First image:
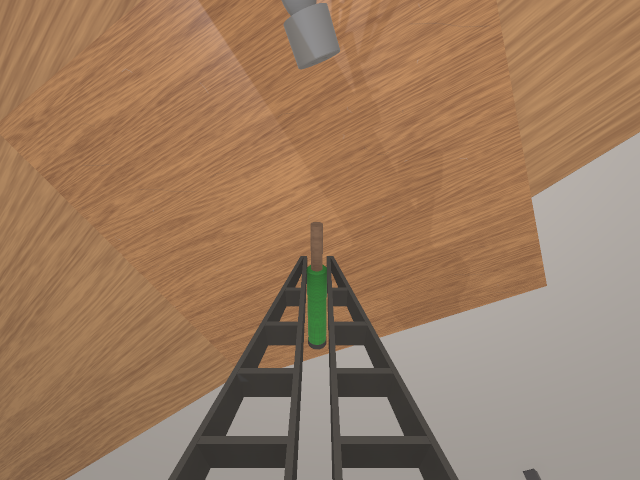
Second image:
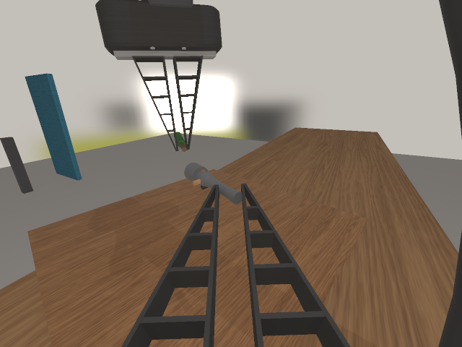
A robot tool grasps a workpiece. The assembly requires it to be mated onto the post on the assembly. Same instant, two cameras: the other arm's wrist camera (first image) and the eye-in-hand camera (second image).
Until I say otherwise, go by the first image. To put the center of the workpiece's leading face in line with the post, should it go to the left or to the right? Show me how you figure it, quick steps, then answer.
Leading end at [319, 60], post at [316, 224]
Gap along the axis ≈ 68.7 mm
Pushed straight on, it lands at [319, 223]
Its miss has a component of 3.0 px to the right
Scale that way ≈ 2.02 px/mm
Offset = 3.0 / 2.02 = 1.5 mm
Answer: left

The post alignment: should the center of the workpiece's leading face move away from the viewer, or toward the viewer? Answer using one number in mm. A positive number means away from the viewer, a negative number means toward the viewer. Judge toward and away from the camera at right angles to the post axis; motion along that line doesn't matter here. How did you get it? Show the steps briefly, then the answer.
The first image: leading end at [319, 60], post at [316, 224]
The second image: leading end at [192, 171], post at [184, 149]
Let g be the gap along the axis, d the offset away from the first image's camera, and s the offset to the right in the first image
s ≈ 1.5 mm
In the first image it looks 63.7 mm out along the axis: 0.92 g + 0.4 d = 63.7
In the second image it looks 21.7 mm out along the axis: 0.3 g + 0.91 d - 0.27 s = 21.7
Solving: g = 68.5 mm, d = 1.7 mm
Answer: -1.7

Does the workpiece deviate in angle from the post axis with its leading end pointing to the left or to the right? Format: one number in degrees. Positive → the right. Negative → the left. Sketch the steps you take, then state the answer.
Leading end at [319, 60]
10 mm back along its center line: [310, 31]
If it were straight, that would be at [319, 29]
The difference has a component of 9.3 px to the left
At about 2.67 px/mm, that's 9.3 / 2.67 = 3.5 mm
Its back end leans asin(3.5 / 10) = 20° that way, so its leading end points to the right
Answer: 20

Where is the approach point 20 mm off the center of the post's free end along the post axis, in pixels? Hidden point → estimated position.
[316, 184]

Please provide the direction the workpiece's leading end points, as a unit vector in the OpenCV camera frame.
[0.35, 0.84, 0.41]

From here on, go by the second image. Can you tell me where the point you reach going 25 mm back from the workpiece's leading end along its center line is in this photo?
[206, 179]

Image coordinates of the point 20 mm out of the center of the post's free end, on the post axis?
[186, 154]

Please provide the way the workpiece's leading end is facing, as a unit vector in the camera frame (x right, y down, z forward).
[-0.64, -0.31, 0.71]

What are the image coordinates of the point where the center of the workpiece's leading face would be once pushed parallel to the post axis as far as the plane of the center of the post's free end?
[183, 150]
